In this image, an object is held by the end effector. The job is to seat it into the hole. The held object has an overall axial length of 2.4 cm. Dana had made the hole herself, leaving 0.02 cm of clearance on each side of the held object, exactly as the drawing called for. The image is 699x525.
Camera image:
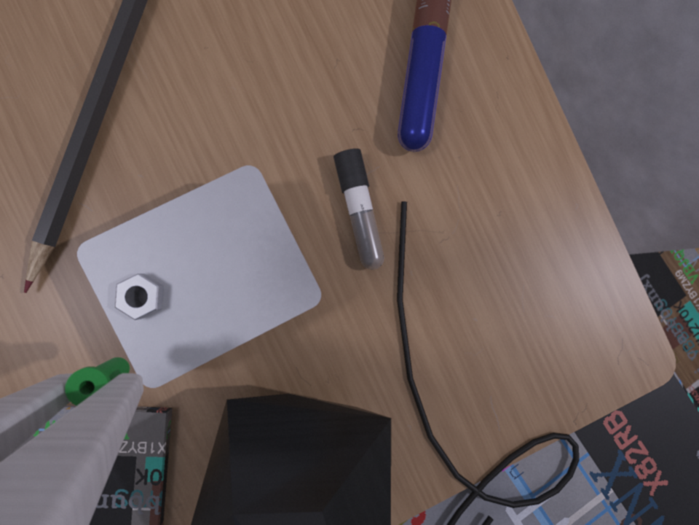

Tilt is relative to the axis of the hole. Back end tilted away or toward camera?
toward
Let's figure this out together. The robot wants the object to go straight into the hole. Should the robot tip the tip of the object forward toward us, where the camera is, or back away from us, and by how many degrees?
Forward toward us, 8 degrees.
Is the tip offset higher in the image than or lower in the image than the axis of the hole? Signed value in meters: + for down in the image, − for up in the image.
0.019
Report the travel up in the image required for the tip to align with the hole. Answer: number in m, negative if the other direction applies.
0.019
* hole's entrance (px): (136, 296)
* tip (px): (117, 368)
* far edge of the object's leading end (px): (104, 372)
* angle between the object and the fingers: 18°
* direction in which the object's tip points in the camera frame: [-0.22, 0.04, 0.97]
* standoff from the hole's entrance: 0.014 m
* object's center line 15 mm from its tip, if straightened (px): (89, 380)
